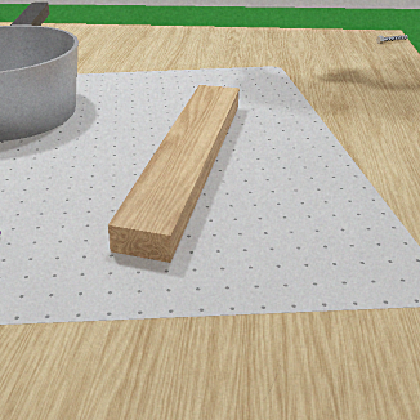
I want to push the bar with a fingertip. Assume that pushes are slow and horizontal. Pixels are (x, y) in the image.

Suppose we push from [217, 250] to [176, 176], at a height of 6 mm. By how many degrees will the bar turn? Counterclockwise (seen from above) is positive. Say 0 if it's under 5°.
-16
